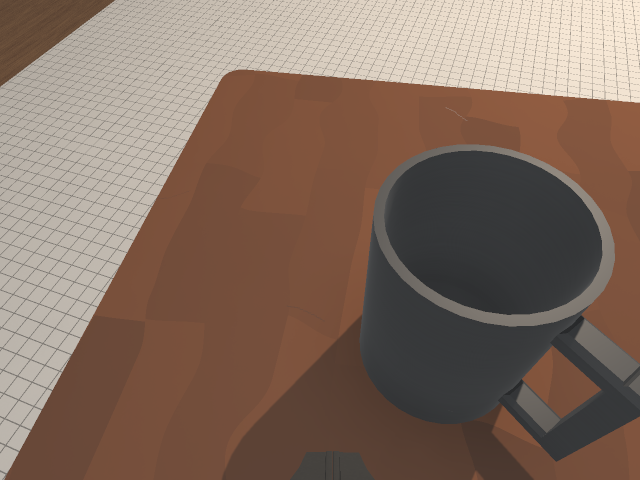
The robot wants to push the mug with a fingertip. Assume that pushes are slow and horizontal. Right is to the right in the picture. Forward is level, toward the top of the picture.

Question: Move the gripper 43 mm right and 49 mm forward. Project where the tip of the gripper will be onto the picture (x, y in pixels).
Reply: (448, 322)

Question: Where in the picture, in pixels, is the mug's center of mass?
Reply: (465, 314)

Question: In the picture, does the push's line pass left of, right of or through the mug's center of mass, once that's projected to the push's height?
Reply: Through it

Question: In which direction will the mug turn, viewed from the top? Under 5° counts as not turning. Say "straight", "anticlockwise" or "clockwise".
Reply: straight

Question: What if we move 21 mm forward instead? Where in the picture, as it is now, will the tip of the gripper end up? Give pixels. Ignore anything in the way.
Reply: (331, 401)

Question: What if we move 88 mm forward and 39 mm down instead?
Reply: (329, 287)

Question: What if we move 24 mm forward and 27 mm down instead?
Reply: (331, 417)

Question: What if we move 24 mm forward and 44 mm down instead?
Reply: (331, 428)

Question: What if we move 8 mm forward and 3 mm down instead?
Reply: (332, 445)

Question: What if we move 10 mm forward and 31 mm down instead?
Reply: (332, 459)

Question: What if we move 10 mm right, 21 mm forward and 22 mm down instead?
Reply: (359, 421)
